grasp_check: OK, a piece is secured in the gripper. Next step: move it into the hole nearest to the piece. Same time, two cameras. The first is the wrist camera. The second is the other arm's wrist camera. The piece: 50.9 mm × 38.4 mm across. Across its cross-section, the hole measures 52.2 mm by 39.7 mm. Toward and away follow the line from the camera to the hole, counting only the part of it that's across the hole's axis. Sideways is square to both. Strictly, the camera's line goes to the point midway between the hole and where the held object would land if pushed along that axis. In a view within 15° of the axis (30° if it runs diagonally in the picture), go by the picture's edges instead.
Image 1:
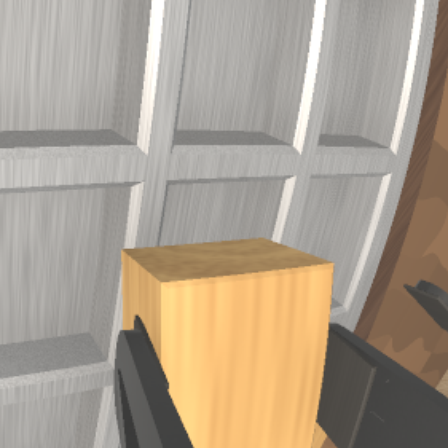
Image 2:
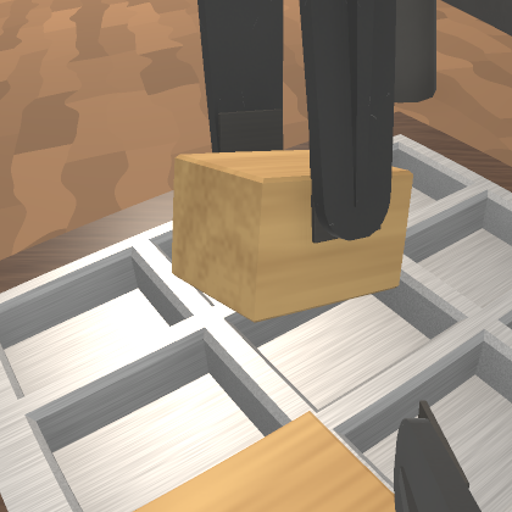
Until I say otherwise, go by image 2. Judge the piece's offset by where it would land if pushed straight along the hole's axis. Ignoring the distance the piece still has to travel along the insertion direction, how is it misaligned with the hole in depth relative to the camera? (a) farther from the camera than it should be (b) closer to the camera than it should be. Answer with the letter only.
a
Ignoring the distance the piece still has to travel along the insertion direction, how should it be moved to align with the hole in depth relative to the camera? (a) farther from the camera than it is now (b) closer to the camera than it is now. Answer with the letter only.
b
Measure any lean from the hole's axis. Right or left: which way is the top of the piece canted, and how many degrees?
Right, 5 degrees
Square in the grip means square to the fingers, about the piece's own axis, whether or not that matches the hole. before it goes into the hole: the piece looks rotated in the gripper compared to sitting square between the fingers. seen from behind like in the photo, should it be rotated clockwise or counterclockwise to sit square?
clockwise
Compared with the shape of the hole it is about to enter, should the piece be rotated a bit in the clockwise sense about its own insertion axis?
Yes
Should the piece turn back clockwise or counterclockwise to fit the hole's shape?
clockwise
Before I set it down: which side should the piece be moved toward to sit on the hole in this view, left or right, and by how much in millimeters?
Right, 17 millimeters
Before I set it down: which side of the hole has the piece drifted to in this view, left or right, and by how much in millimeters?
Left, 17 millimeters
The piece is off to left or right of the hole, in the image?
Left
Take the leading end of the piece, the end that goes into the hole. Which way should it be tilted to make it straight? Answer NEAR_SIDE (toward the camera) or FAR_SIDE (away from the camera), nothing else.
FAR_SIDE
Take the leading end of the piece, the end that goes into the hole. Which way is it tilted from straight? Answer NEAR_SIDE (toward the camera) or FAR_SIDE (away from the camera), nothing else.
NEAR_SIDE
